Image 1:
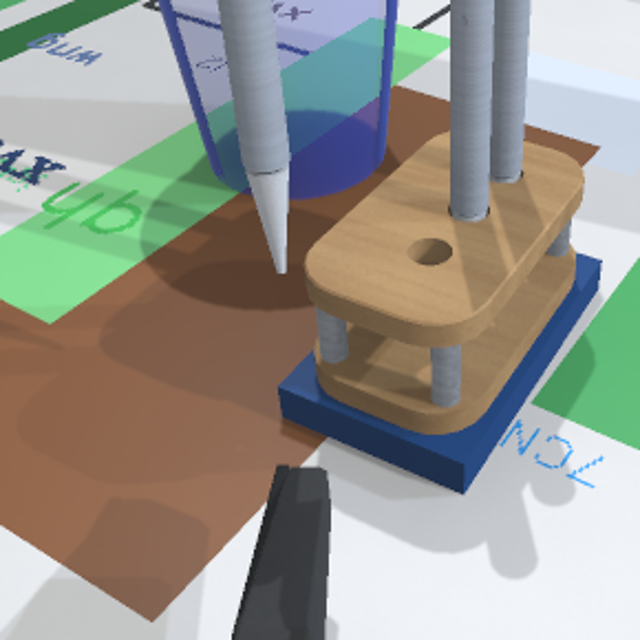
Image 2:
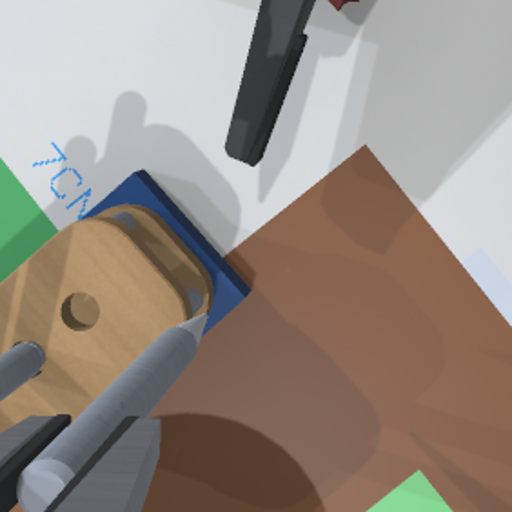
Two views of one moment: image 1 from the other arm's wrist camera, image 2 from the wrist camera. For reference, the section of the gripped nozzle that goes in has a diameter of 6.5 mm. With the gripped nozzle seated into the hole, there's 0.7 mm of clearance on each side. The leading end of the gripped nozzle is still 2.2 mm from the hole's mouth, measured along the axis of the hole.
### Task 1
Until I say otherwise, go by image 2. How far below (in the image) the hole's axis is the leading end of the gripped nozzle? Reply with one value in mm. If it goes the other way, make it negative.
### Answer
0.3
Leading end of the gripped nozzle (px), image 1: [281, 271]
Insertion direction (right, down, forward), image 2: [0.02, 0.01, 1.00]
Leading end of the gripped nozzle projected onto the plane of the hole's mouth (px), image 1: [282, 282]
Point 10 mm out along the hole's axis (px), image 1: [429, 203]
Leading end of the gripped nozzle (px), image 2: [204, 316]
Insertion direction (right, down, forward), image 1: [-0.02, 0.80, 0.60]
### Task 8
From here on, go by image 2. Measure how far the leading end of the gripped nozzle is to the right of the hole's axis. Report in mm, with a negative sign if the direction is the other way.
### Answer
25.3
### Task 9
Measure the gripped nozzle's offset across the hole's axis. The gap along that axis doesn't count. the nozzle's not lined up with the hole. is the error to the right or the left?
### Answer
to the right
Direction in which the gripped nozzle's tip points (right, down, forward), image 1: [-0.02, 0.80, 0.60]
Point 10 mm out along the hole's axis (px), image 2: [61, 324]
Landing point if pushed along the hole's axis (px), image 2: [206, 313]
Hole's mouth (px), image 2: [80, 311]
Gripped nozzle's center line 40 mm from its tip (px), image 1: [250, 43]
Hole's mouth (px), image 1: [430, 251]
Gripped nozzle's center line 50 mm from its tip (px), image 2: [125, 403]
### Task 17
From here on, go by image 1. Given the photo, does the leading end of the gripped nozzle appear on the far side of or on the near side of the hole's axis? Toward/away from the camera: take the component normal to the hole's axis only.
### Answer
Near side
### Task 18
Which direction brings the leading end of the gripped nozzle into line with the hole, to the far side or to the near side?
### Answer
Far side
